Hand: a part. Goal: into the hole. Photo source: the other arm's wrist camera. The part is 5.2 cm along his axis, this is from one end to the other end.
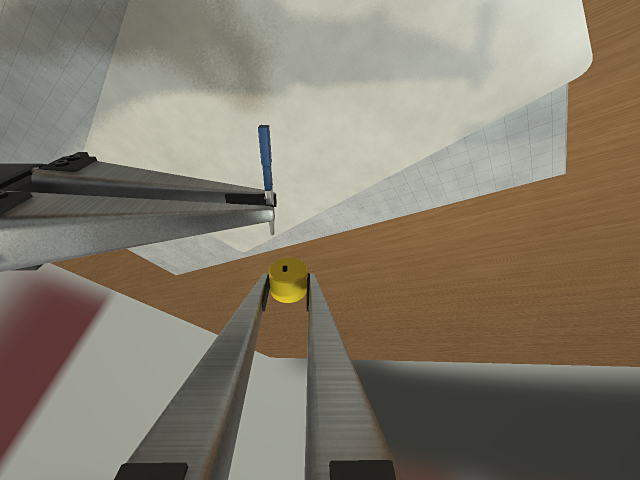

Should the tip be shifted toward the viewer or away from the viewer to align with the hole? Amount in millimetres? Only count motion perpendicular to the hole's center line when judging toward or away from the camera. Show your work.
Tip at (272, 232), hole at (285, 268)
Gap along the axis ≈ 23.1 mm
Pushed straight in, it lands at (275, 266)
Its miss has a component of 2.8 px away from the viewer
Scale that way ≈ 1.15 px/mm
Offset = 2.8 / 1.15 = 2.4 mm
Final answer: Toward, 2.4 mm
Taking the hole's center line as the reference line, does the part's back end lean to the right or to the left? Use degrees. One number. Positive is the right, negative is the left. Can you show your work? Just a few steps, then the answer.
Tip at (272, 232)
50 mm back along its center line: (264, 131)
If it were straight, that would be at (263, 132)
The difference has a component of 0.4 px to the right
At about 2.44 px/mm, that's 0.4 / 2.44 = 0.2 mm
Its back end leans asin(0.2 / 50) = 0° that way
Final answer: 0
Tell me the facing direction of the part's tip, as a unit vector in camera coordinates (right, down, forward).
[-0.02, 0.84, 0.54]
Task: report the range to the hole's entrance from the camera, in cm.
15.6 cm
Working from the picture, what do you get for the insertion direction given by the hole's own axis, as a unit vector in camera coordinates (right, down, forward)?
[-0.03, 0.82, 0.58]
